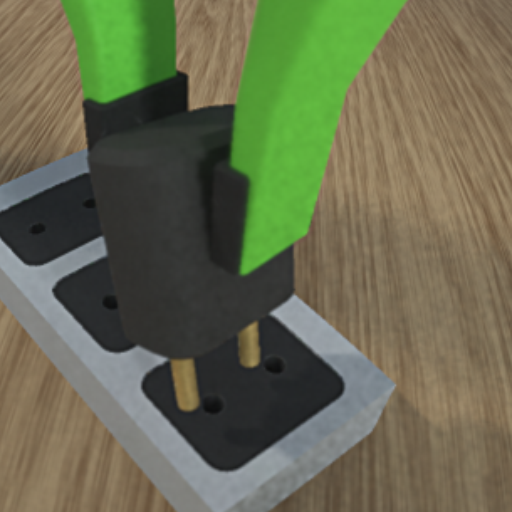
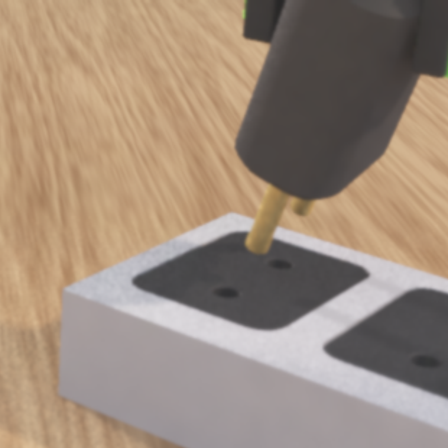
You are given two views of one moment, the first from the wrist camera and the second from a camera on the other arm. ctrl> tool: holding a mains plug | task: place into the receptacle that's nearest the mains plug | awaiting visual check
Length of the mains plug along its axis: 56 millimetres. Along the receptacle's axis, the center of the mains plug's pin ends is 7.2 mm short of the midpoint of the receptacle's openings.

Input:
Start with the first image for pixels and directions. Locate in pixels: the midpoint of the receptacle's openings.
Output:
[244, 383]
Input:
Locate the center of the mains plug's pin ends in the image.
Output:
[220, 383]
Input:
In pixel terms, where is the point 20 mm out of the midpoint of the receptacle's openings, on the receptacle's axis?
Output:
[253, 325]
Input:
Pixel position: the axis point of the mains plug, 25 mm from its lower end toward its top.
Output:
[209, 280]
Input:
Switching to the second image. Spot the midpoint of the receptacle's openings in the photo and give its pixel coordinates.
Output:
[253, 276]
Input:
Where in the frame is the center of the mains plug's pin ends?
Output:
[278, 229]
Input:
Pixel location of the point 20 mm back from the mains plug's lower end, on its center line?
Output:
[314, 141]
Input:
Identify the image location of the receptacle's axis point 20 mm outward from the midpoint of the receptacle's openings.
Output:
[264, 175]
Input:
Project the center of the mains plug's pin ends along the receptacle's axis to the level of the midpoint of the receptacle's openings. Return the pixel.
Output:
[274, 264]
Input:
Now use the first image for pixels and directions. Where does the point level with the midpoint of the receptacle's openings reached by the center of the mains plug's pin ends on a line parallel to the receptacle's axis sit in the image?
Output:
[218, 402]
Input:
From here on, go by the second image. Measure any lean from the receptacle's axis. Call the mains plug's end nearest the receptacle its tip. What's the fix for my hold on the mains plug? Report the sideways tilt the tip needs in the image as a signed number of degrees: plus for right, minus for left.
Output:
13°
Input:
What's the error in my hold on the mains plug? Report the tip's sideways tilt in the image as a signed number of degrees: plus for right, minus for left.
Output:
-13°
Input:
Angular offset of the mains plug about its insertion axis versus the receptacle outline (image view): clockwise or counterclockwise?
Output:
counterclockwise
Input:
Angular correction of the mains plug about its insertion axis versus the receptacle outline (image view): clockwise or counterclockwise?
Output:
clockwise
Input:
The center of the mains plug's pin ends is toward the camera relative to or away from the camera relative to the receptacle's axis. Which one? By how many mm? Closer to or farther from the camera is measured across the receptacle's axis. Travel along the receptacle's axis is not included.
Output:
7.4 mm away
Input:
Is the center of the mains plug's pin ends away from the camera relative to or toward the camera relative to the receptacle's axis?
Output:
Away
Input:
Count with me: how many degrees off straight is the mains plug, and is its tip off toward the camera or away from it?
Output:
12 degrees, away from the camera.
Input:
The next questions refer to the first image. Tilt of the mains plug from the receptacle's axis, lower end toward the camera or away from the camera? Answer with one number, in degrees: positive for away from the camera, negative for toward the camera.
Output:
-15
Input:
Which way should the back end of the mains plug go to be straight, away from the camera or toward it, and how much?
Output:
Toward the camera, 15 degrees.
